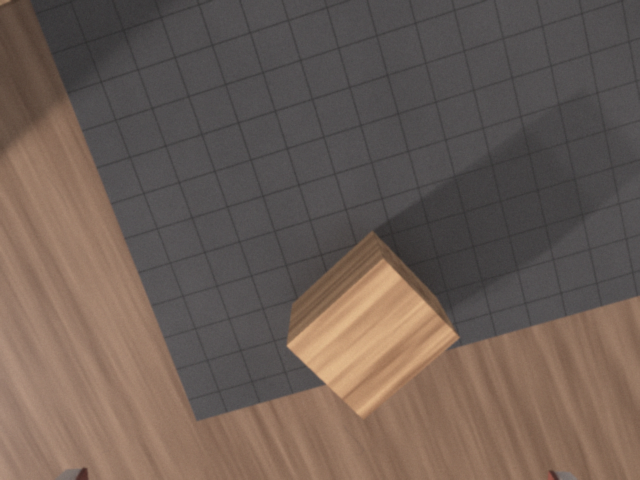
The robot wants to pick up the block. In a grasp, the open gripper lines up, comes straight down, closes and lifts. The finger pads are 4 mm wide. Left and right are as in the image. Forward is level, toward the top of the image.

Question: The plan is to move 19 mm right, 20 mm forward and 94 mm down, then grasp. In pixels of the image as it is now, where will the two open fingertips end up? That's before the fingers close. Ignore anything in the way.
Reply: (227, 278) and (511, 279)

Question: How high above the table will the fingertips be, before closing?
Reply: 28 mm

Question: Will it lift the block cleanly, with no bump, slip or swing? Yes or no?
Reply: No

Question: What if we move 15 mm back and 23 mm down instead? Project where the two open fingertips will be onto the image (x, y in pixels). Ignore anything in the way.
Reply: (124, 470) and (512, 472)
